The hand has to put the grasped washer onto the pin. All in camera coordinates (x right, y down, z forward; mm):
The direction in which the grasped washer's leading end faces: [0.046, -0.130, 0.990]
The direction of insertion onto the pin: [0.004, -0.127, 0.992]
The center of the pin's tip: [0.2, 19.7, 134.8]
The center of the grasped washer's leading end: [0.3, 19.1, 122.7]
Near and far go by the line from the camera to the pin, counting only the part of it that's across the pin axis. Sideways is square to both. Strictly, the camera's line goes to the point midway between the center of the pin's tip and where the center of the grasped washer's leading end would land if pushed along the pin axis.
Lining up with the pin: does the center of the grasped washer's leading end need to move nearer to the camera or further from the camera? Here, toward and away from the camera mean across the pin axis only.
Further
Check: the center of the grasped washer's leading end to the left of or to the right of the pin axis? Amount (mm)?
Right, 0.2 mm
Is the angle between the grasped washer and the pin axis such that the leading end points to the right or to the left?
Right
